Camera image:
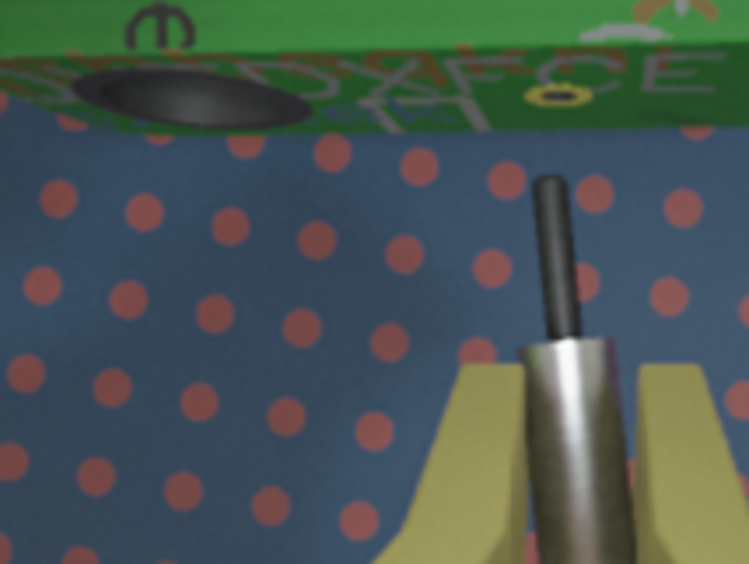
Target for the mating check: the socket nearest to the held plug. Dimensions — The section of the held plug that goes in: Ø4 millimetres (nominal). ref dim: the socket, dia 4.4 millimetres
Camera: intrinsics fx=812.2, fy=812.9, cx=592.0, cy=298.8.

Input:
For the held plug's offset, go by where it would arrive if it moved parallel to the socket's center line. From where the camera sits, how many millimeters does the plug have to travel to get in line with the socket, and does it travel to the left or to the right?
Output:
1.2 mm, to the right

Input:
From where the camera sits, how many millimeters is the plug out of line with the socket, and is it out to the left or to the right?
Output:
1.2 mm, to the left

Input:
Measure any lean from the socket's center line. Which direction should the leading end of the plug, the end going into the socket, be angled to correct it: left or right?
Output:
right
